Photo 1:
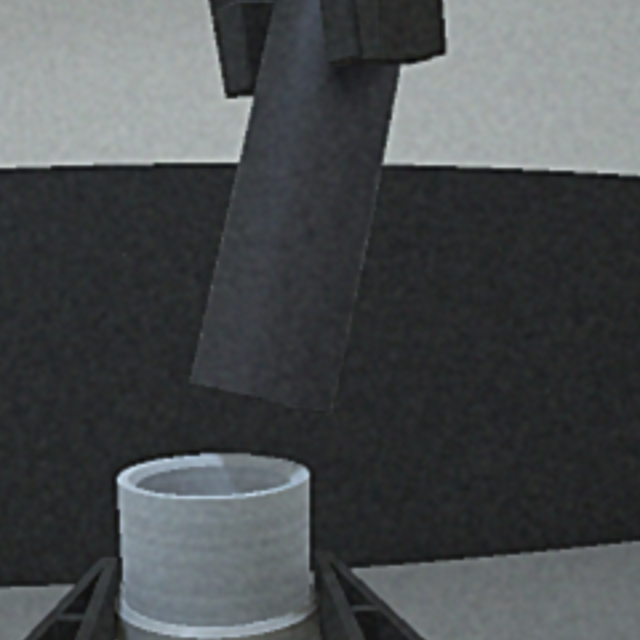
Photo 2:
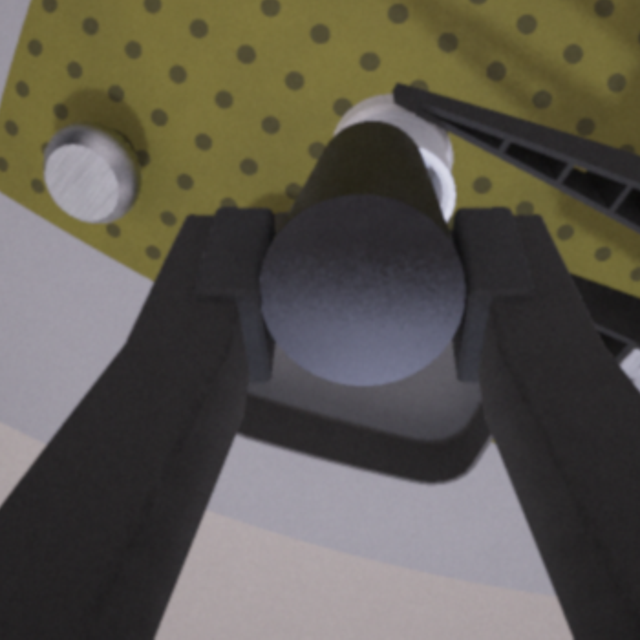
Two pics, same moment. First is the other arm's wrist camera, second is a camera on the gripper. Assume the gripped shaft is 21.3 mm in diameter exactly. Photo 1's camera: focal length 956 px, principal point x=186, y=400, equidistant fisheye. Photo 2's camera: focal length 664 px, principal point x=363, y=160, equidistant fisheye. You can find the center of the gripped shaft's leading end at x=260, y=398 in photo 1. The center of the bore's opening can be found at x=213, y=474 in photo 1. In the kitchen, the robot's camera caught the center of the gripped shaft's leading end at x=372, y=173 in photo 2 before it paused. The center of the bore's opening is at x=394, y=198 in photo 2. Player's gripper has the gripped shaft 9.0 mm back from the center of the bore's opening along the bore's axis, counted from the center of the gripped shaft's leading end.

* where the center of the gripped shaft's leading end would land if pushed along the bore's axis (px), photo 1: x=261, y=458
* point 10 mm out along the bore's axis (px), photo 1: x=210, y=403
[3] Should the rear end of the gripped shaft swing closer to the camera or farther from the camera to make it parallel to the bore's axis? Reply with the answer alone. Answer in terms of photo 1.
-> closer
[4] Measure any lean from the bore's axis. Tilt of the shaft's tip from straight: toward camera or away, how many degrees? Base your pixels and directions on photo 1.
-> Toward, 9°
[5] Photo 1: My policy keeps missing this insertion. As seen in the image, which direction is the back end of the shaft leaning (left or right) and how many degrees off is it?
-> Right, 14 degrees
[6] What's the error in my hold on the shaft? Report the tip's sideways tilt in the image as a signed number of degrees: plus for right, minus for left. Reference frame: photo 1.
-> -14°
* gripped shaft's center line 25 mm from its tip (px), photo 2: x=369, y=203
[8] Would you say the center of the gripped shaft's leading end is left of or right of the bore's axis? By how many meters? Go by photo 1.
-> 0.0070 m right
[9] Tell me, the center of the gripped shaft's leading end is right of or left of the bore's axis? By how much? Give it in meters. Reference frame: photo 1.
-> 0.0070 m right
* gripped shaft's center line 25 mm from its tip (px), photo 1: x=296, y=234
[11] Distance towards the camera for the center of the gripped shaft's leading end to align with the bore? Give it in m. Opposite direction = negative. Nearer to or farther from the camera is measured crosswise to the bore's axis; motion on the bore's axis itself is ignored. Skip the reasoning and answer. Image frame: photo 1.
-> 0.0096
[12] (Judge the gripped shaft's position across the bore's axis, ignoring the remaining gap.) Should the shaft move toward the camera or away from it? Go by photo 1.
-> toward
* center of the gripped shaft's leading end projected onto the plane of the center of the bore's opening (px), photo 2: x=371, y=153
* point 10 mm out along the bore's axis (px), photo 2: x=396, y=222
